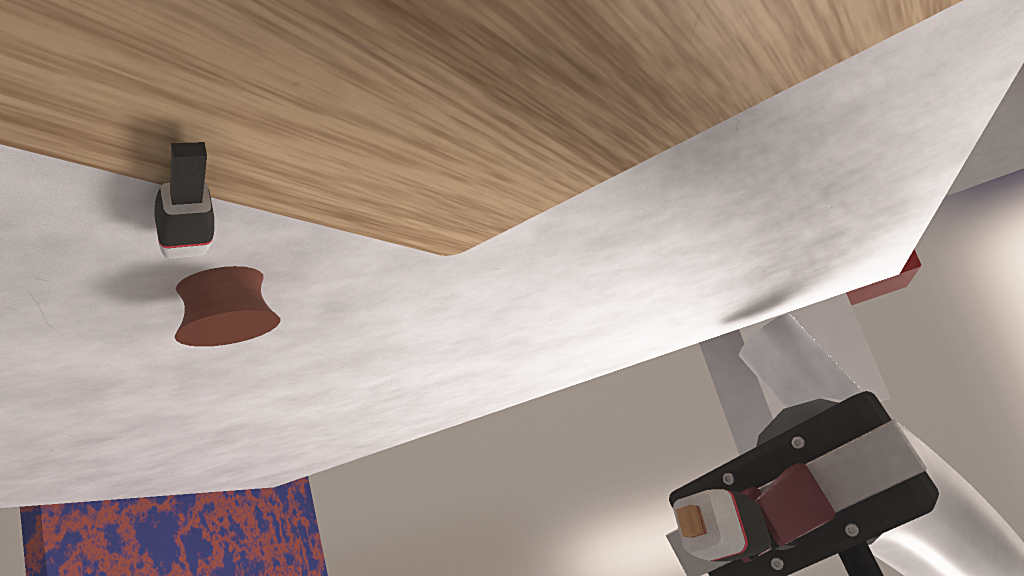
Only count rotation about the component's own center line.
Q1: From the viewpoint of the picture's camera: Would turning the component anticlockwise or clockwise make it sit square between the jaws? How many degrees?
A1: Anticlockwise, 8°

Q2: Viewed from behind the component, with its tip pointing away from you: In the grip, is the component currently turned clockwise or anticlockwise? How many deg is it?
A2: Anticlockwise, 8°

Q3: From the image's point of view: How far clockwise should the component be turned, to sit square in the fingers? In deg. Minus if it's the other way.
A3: -8
